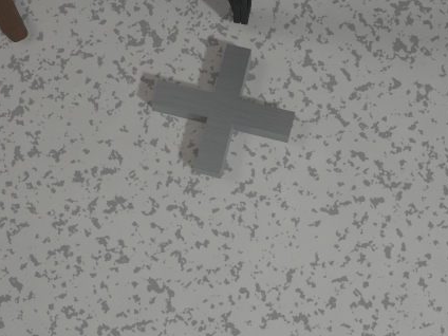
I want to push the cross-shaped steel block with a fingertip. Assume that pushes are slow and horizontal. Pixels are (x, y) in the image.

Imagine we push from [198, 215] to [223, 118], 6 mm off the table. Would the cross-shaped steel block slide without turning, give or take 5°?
Yes.
